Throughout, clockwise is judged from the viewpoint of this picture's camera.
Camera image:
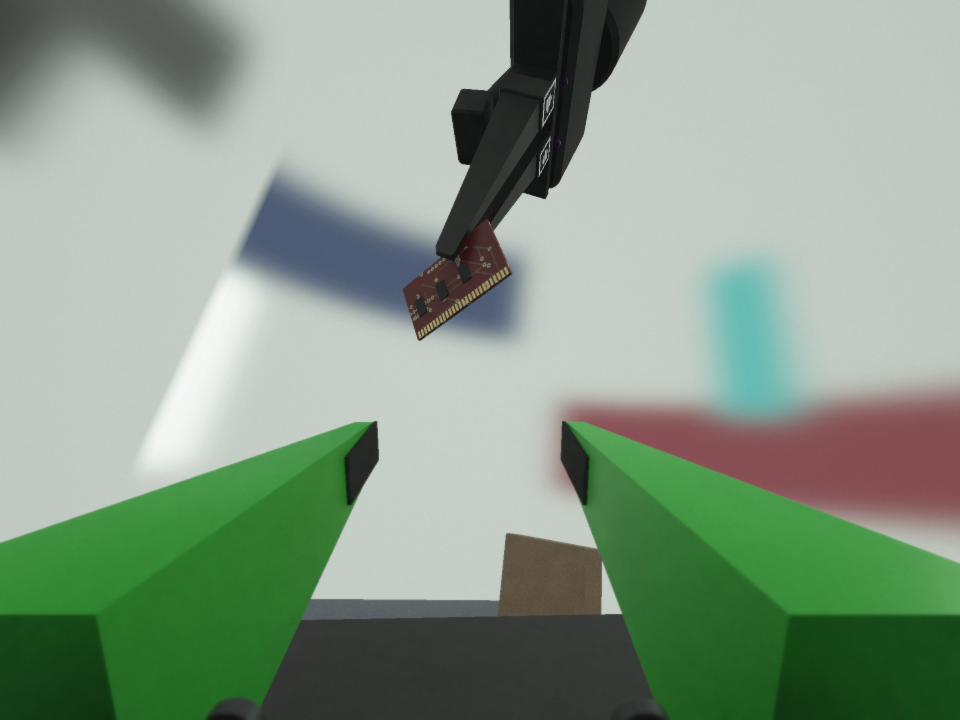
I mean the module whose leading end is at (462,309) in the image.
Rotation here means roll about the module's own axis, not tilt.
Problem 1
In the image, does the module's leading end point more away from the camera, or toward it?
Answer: Toward

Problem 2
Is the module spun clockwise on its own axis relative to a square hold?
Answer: No

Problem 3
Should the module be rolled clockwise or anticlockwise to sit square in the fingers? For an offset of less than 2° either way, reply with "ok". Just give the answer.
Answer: Clockwise
